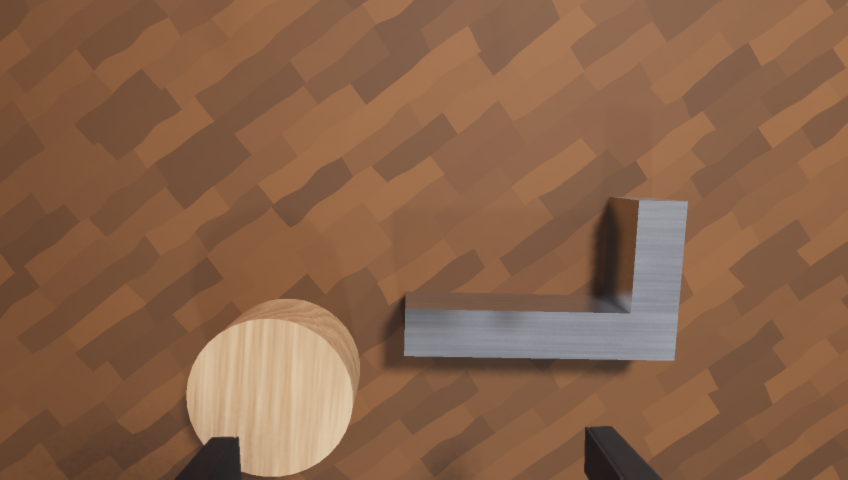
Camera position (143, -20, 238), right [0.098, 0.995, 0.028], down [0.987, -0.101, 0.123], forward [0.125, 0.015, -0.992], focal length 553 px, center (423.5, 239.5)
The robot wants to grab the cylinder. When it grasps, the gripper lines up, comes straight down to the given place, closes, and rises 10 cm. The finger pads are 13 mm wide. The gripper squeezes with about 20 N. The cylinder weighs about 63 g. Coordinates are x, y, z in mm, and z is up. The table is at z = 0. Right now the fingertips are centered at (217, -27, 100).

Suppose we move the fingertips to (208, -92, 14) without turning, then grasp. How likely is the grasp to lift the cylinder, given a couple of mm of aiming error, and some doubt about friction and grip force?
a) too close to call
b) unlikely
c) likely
c
